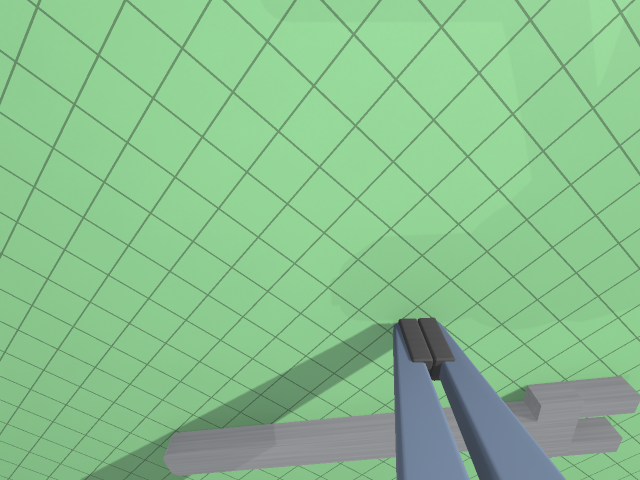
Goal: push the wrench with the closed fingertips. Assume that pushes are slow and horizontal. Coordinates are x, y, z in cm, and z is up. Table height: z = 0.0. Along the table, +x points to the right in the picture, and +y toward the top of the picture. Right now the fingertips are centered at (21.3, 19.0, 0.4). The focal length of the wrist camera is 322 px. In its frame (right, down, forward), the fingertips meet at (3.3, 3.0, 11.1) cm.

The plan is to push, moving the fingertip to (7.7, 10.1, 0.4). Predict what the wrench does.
It slides along with almost no turn.

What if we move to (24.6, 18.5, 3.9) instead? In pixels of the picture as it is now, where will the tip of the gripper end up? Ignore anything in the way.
(582, 436)
